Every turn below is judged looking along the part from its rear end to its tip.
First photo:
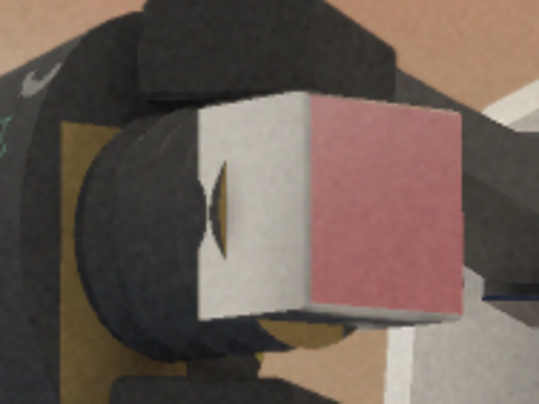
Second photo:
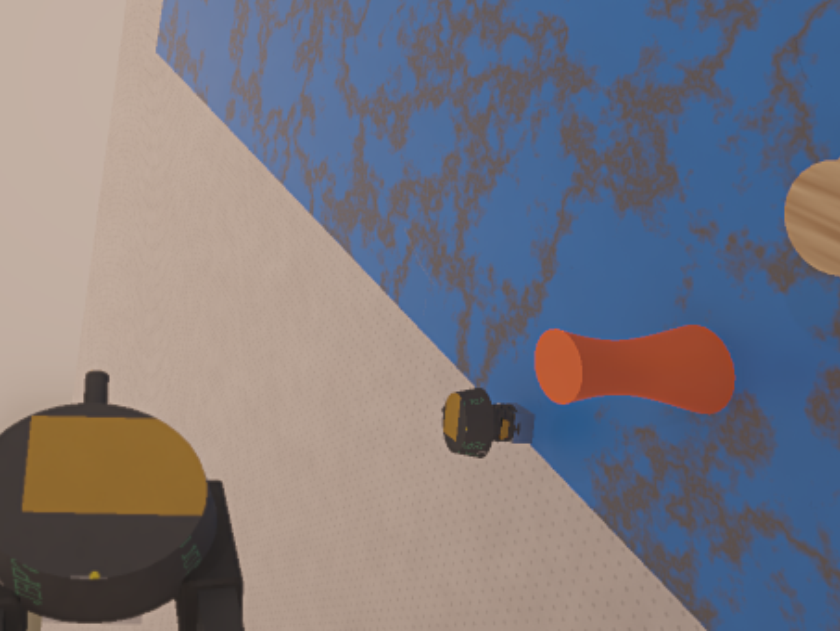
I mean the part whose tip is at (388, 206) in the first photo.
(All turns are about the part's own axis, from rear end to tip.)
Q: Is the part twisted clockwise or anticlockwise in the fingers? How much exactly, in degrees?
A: clockwise, 5.8 degrees
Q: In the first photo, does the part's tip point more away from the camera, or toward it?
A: toward
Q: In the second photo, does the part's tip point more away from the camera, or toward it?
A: away
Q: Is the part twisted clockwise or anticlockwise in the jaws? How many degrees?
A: clockwise, 5.8 degrees
